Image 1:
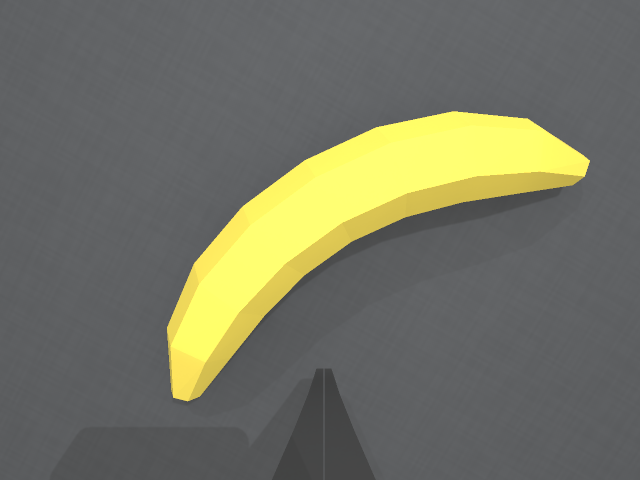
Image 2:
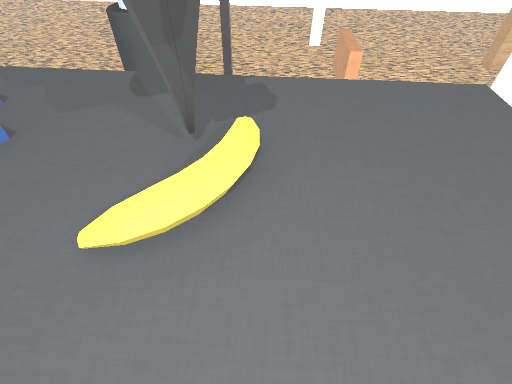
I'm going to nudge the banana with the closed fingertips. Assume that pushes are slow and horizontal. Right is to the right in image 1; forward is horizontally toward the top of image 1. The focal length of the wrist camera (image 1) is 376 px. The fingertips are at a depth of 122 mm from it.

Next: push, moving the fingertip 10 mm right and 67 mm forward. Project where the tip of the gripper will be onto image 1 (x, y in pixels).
(357, 170)

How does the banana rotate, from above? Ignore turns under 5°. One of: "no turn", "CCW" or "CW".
no turn

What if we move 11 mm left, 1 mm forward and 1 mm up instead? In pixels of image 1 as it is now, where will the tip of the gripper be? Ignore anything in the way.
(290, 376)

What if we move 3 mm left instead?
(314, 379)
